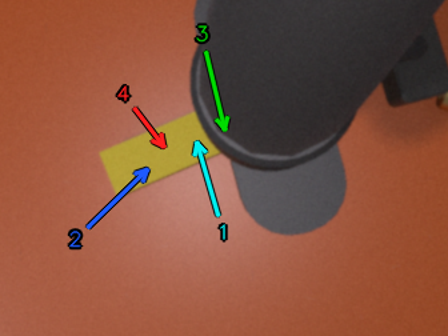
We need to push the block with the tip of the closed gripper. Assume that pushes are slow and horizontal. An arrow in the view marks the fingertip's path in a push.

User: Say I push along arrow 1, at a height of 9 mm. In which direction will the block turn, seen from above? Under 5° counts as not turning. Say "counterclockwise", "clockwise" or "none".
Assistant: counterclockwise
